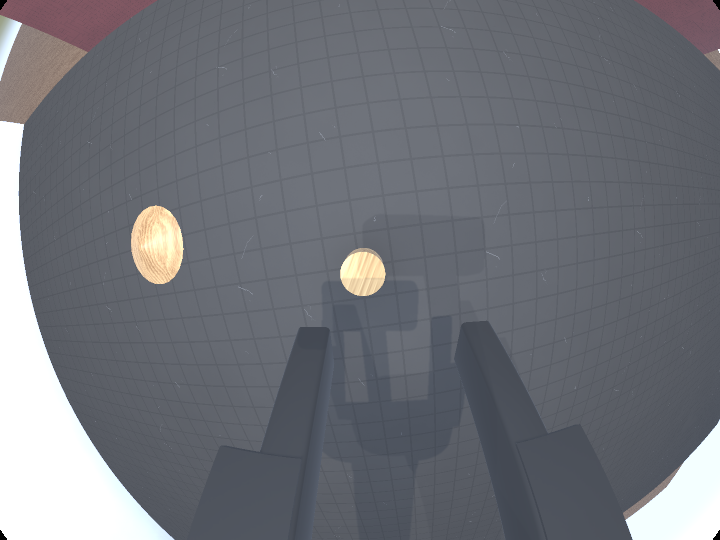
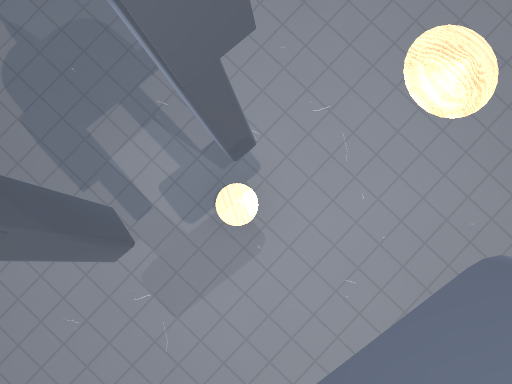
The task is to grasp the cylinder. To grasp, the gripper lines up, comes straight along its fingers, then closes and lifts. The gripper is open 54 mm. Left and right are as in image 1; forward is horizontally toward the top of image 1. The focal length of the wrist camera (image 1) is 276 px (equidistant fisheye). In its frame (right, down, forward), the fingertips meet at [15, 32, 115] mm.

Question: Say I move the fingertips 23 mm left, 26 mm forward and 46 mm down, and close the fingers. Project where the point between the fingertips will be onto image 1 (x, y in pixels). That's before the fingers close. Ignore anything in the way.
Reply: [349, 266]

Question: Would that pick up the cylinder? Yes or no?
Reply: Yes

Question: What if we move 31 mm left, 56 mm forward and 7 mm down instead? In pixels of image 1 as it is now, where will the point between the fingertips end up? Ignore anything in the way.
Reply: [323, 209]

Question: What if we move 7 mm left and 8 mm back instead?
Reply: [377, 360]

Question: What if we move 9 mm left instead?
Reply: [375, 343]

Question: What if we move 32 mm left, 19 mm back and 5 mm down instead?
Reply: [325, 372]

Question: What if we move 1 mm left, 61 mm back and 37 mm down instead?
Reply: [383, 403]

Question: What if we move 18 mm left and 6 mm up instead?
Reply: [351, 349]

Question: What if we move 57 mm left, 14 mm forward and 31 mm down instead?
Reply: [284, 291]

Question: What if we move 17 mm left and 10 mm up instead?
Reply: [354, 353]
